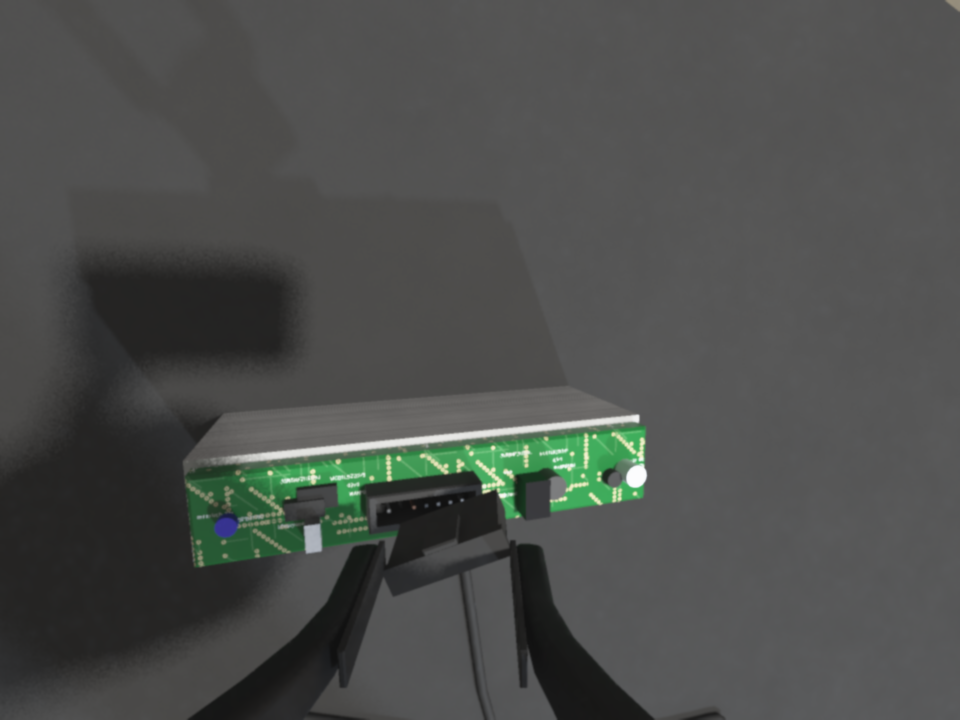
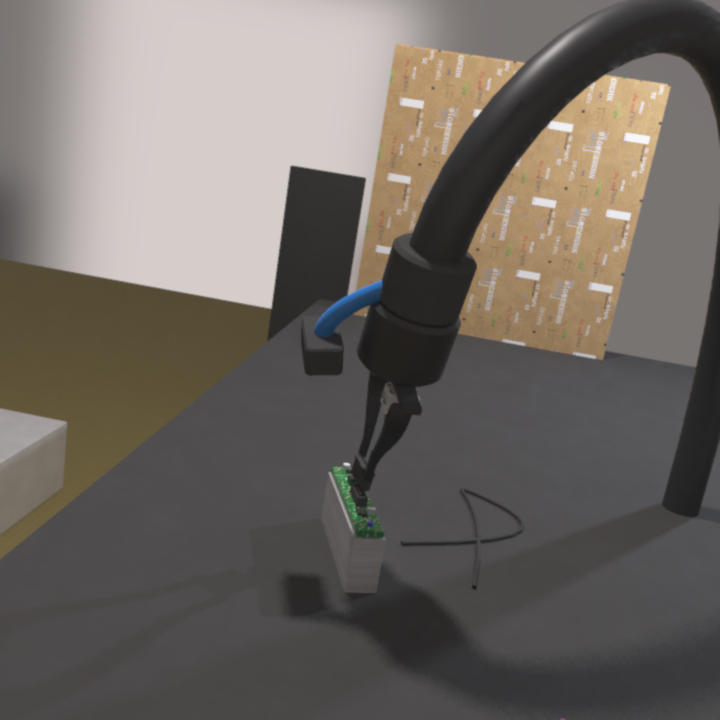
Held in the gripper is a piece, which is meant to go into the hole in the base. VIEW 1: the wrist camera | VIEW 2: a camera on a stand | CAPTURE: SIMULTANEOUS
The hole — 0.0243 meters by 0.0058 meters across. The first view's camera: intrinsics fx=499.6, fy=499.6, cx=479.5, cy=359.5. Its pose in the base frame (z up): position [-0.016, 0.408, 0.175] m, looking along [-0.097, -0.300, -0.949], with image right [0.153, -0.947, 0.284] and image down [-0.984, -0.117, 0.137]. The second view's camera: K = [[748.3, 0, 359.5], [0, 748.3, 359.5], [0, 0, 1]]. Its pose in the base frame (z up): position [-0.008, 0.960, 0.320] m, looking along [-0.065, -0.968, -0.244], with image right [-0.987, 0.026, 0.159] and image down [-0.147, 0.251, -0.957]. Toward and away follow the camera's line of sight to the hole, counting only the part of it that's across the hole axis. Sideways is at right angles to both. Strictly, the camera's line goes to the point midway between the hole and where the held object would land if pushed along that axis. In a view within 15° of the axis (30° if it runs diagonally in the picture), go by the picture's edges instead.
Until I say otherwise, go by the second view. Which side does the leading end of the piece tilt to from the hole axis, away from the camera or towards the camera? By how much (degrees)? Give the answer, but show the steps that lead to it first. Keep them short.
If it were straight, the piece would be seen about 67° from end-on
It's seen about 51° from end-on
Its back end leans 67 - 51 = 16° towards the camera, so its leading end points away from the camera
=> away, 16 degrees
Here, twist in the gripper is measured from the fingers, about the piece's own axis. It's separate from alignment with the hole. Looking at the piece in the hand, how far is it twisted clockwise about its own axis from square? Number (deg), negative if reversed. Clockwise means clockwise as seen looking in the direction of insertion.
-21
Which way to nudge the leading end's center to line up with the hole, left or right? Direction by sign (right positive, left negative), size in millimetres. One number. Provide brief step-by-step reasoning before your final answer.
Leading end at x=359, y=481, hole at x=359, y=490
Gap along the axis ≈ 5.2 mm
Pushed straight in, it lands at x=358, y=487
Its miss has a component of 1.3 px left
Scale that way ≈ 1.19 px/mm
Offset = 1.3 / 1.19 = 1.1 mm
=> 1.1
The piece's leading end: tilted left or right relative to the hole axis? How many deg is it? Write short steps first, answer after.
Leading end at x=359, y=481
10 mm back along its center line: x=362, y=473
If it were straight, that would be at x=361, y=471
The difference has a component of 1.4 px right
At about 1.19 px/mm, that's 1.4 / 1.19 = 1.2 mm
Its back end leans asin(1.2 / 10) = 7° that way, so its leading end points left
=> left, 7 degrees
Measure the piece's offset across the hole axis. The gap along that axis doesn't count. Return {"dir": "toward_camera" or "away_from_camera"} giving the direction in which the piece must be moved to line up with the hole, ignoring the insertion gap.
{"dir": "toward_camera"}
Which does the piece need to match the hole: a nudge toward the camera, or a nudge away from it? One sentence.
It needs a nudge toward the camera.
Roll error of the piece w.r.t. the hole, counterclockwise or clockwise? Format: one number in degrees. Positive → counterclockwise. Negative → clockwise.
21
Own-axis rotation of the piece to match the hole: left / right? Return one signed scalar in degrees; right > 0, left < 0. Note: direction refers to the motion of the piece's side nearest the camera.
-21
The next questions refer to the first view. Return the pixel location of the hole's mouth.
x=427, y=508
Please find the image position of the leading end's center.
x=452, y=515
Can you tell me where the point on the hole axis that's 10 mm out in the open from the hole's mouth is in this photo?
x=435, y=527
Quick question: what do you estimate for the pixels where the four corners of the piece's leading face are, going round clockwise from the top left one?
x=401, y=522, x=496, y=488, x=505, y=508, x=410, y=542
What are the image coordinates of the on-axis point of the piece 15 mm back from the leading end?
x=448, y=551
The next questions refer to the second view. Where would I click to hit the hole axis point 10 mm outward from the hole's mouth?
x=361, y=479
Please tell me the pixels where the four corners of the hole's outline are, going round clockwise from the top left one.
x=353, y=483, x=360, y=484, x=365, y=496, x=359, y=496
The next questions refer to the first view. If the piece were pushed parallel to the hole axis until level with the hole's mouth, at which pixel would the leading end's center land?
x=447, y=506
